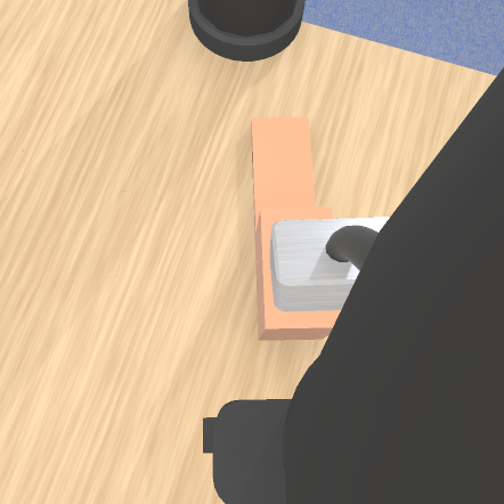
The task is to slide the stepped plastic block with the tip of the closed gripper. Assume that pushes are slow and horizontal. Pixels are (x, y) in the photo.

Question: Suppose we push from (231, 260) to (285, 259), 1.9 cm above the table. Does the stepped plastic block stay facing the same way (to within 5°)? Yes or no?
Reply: Yes
